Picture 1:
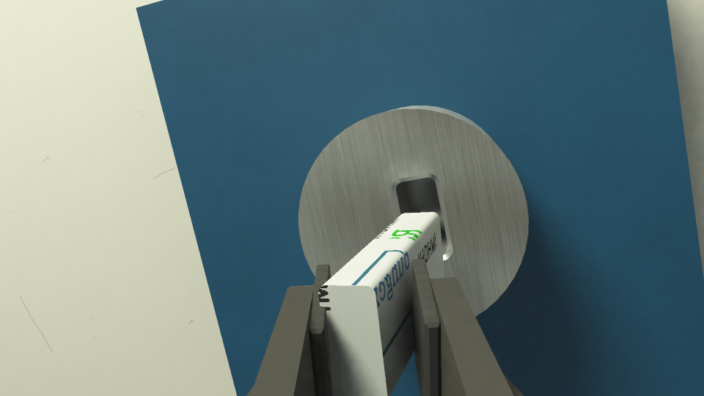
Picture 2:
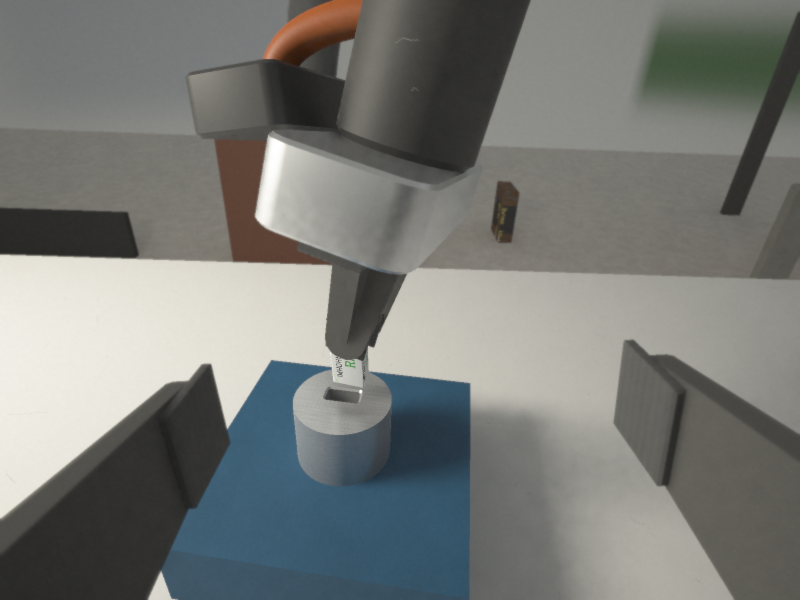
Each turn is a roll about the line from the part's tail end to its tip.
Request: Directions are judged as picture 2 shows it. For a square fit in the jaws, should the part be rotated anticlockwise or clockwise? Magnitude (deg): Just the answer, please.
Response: Clockwise, 3 degrees
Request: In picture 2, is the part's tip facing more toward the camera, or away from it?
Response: Away
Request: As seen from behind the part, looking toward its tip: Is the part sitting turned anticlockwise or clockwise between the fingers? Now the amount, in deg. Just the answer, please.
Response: Anticlockwise, 3 degrees
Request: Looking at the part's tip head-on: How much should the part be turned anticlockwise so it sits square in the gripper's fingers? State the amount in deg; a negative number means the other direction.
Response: 3
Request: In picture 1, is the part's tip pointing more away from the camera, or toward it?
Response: Away
